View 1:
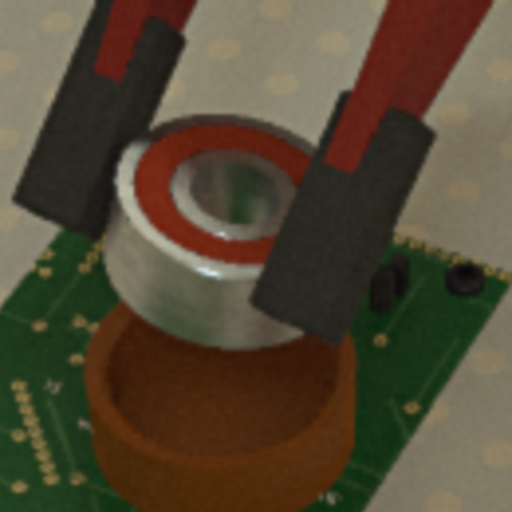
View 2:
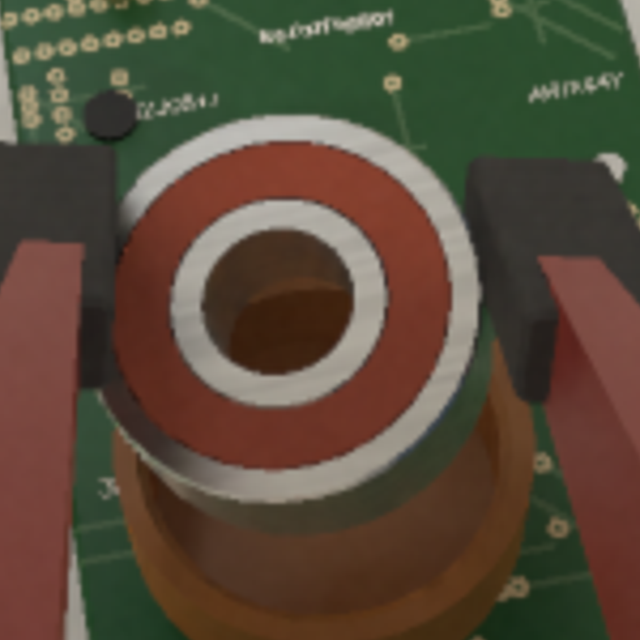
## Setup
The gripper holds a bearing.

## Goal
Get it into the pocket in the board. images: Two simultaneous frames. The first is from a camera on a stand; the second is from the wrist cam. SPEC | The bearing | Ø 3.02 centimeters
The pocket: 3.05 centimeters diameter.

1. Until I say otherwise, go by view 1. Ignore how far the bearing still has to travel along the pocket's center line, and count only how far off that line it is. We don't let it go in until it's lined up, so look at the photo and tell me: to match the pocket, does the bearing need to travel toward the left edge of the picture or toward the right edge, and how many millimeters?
Toward the left edge, 1.0 mm

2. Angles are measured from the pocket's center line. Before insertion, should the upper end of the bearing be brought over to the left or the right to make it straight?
left

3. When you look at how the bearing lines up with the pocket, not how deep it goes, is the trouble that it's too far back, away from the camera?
No
